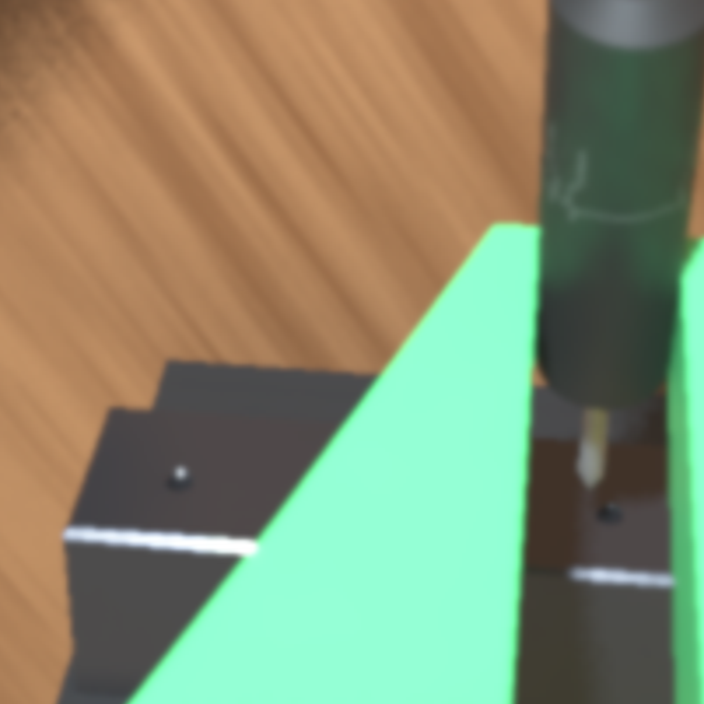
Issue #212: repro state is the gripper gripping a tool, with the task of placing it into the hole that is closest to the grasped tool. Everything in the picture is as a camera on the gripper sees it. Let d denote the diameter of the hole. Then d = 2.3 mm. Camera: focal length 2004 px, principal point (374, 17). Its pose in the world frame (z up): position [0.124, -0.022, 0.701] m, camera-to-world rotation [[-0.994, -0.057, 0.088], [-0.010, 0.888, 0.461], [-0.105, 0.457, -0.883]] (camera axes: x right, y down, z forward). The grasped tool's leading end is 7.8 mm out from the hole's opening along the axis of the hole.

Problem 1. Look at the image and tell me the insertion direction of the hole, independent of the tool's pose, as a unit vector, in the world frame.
[0.00, 1.00, 0.00]
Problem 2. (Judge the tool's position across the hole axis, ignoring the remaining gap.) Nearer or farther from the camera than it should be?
nearer
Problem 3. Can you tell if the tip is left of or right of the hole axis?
left
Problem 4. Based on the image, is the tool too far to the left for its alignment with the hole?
Yes
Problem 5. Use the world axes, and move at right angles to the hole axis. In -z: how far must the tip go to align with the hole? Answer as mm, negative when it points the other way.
6.0
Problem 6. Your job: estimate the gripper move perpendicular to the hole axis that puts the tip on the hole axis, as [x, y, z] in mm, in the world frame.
[-2.0, 0.0, -6.0]
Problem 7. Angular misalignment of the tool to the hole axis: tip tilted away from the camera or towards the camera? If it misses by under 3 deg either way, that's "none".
away
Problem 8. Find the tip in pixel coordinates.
(589, 487)
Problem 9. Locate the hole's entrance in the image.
(608, 514)
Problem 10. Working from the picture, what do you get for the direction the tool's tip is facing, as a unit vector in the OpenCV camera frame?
[0.03, 0.69, 0.73]
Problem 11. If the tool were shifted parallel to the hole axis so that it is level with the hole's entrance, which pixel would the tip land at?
(584, 561)
